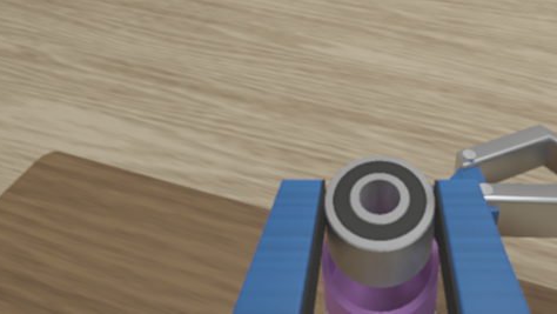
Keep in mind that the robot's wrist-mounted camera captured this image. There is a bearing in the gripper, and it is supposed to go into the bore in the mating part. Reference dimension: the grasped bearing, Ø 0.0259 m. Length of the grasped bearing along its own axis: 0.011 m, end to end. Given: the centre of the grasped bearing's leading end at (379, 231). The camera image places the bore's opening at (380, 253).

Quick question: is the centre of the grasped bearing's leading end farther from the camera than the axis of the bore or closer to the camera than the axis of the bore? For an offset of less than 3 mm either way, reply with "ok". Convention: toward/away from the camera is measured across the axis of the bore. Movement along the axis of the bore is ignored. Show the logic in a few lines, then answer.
Leading end at (379, 231), bore at (380, 253)
Gap along the axis ≈ 7.9 mm
Pushed straight in, it lands at (380, 253)
Its miss has a component of 0.1 px farther from the camera
Scale that way ≈ 3.92 px/mm
Offset = 0.1 / 3.92 = 0.0 mm
Answer: ok
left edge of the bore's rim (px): (328, 253)
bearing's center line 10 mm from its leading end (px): (379, 200)
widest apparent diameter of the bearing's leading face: 106 px
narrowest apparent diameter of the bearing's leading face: 99 px
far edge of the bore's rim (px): (379, 208)
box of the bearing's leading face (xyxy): [327, 187, 433, 287]
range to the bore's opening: 11.6 cm
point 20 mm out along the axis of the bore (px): (379, 194)
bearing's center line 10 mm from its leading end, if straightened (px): (379, 200)
